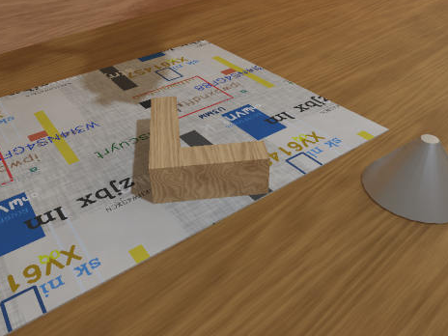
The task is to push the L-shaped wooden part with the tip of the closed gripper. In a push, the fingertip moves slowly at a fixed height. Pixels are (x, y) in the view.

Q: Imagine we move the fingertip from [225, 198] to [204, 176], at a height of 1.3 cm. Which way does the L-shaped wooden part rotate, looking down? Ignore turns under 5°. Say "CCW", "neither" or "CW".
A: neither
